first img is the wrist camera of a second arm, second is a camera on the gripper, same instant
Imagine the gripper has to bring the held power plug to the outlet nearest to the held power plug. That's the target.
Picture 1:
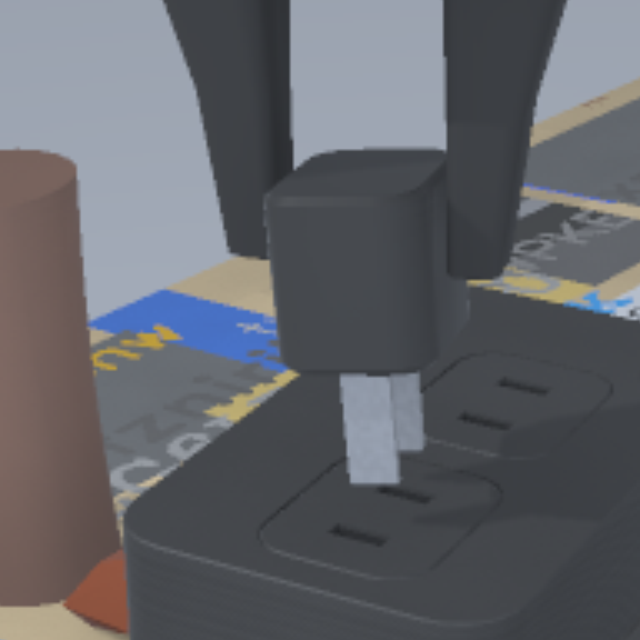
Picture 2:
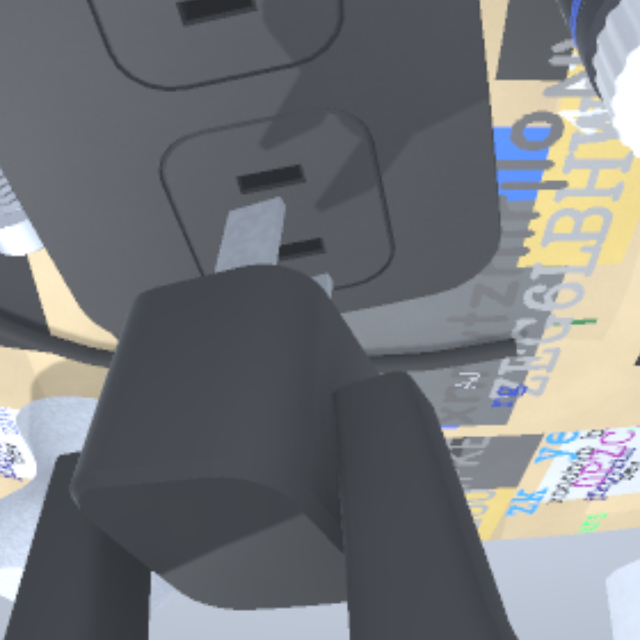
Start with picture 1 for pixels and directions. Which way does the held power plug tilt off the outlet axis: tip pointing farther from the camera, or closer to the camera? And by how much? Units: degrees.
closer, 8°

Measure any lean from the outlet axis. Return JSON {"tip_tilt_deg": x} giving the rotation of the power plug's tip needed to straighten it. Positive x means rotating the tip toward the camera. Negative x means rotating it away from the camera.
{"tip_tilt_deg": -8}

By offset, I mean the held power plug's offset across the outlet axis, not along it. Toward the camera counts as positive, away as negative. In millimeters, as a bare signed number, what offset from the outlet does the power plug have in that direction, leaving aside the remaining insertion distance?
-1.3

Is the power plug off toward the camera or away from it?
away
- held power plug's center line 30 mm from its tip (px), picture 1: (368, 241)
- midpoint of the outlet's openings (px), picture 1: (383, 513)
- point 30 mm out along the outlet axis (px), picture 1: (383, 301)
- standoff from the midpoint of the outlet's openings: 6.2 mm
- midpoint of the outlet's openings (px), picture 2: (283, 216)
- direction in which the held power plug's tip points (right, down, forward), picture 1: [0.06, 0.93, 0.37]

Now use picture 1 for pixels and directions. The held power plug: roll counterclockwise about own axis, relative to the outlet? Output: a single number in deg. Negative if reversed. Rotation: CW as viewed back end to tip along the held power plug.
+13

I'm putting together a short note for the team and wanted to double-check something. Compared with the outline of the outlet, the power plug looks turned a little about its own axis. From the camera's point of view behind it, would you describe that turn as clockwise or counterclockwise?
Counterclockwise
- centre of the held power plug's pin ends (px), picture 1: (388, 466)
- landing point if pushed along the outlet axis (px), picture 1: (388, 508)
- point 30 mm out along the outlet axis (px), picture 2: (296, 430)
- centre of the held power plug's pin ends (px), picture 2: (282, 245)
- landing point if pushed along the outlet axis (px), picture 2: (280, 208)
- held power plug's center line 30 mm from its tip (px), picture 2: (245, 469)

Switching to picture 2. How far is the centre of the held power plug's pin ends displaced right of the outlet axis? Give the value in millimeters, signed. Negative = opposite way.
-0.3

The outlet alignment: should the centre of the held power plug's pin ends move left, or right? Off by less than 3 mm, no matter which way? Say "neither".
neither
